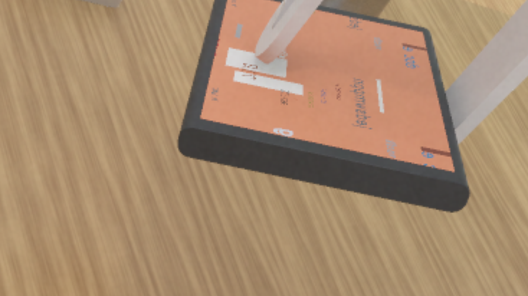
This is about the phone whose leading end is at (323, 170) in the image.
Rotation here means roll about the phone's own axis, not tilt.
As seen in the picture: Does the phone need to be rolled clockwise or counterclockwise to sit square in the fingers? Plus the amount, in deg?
clockwise, 23 deg
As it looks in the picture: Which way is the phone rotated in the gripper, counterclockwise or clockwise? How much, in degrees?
counterclockwise, 23 deg
